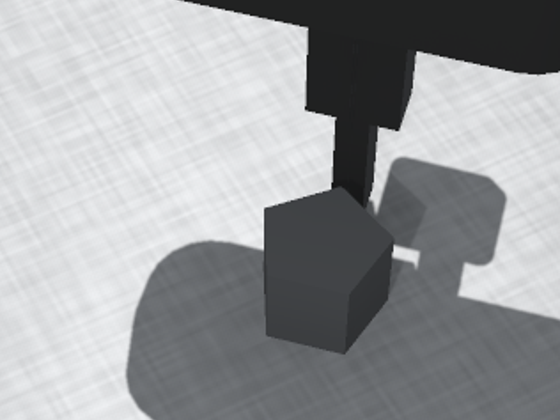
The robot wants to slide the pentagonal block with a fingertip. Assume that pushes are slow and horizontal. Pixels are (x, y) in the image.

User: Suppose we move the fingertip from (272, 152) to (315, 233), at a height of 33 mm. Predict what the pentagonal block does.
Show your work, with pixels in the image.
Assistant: In the image, it goes mostly down.
The center of mass is at (321, 271). Projected to the push's height, it's at (322, 247).
The push's line passes through the center of mass.
Pushing down, through the center of mass, slides it with almost no turn.
Answer: It slides along with almost no turn.
